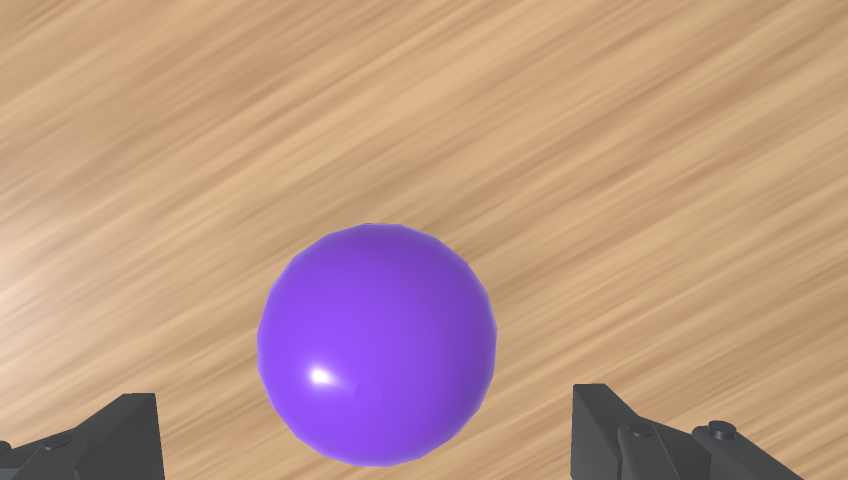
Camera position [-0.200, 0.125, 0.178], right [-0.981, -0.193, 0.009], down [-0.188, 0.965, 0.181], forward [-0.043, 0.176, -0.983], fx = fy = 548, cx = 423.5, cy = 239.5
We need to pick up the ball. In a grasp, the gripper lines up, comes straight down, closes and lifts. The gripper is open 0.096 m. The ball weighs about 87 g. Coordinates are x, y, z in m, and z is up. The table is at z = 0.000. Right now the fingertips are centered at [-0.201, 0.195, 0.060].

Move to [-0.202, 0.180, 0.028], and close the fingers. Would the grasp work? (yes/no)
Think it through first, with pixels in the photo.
Open fingertips: [222, 334] and [556, 327]
Their height above the table: 0.028 m
Way in: clear.
The fingers overlap it by 0.038 m from their tips.
Width at the pads: 0.064 m
Once gripped, the pads press on it head-on.
Weight: about 87 g
Center of mass: [379, 339], 0.001 m horizontally from the middle of where it's gripped
The pads can hold that.
Answer: yes
